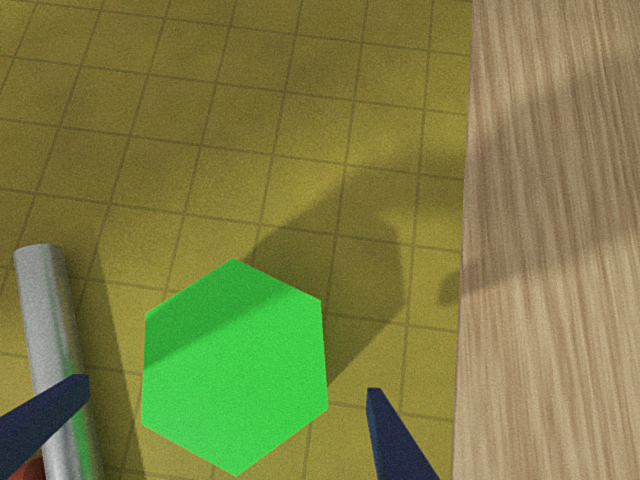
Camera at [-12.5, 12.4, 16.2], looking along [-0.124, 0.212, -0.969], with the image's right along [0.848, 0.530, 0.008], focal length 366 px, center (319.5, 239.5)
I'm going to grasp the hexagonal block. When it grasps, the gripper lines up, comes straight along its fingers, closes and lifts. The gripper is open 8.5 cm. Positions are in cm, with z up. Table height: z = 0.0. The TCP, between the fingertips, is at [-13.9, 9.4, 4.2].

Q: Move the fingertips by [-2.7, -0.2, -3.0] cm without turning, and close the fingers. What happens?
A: A finger hits the hexagonal block on the way in.
